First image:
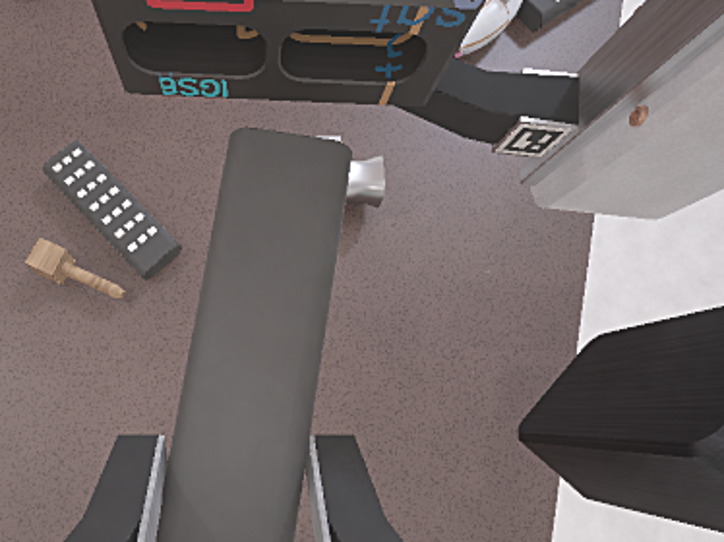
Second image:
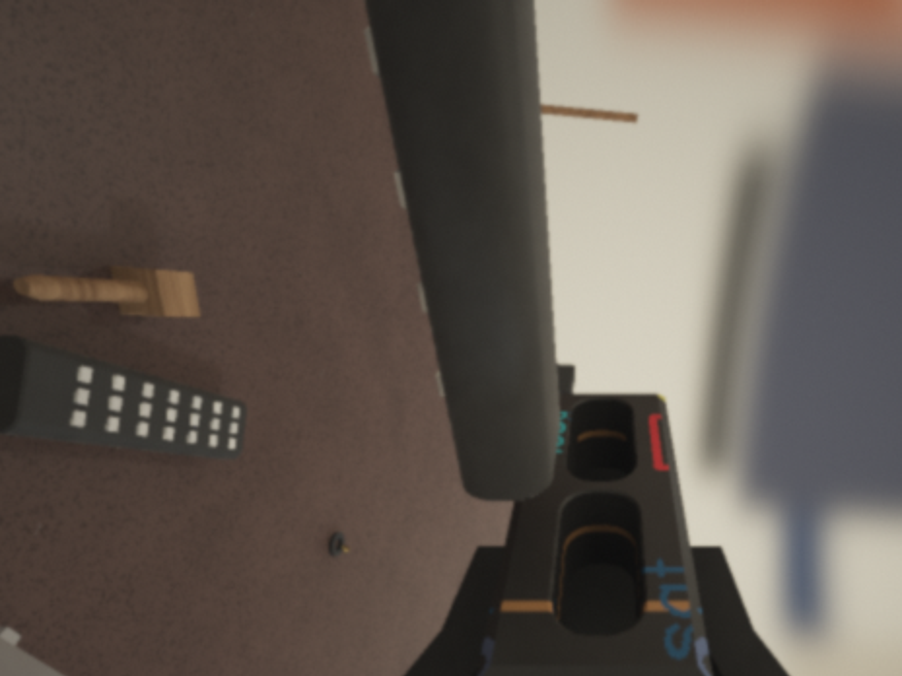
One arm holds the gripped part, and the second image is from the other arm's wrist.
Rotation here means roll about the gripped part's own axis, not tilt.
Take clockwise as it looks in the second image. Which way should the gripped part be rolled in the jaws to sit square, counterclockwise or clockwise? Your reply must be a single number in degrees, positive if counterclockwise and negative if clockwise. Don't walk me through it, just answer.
-1
